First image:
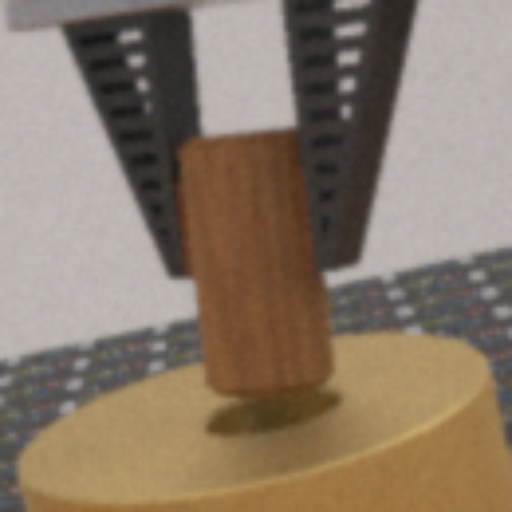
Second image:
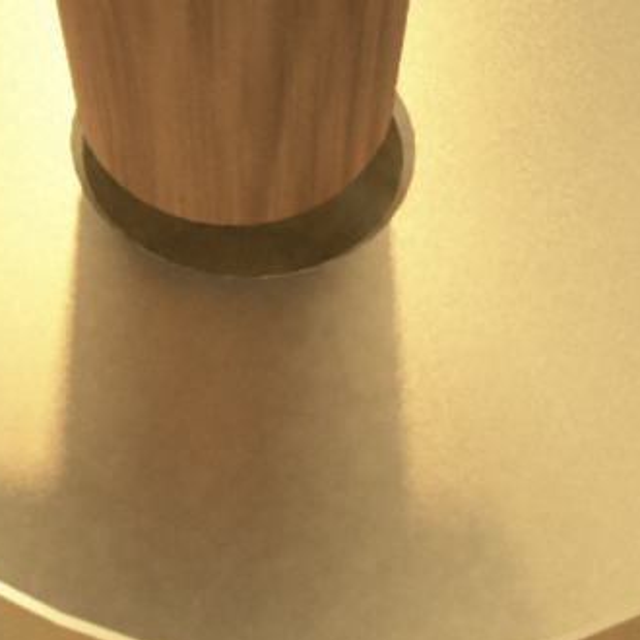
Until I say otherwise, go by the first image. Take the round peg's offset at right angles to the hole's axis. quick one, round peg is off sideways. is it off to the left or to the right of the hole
to the right
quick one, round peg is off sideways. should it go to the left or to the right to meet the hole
to the left
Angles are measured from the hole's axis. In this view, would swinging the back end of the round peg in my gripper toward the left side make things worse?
No
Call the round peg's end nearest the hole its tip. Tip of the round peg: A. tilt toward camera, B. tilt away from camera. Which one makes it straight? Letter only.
B
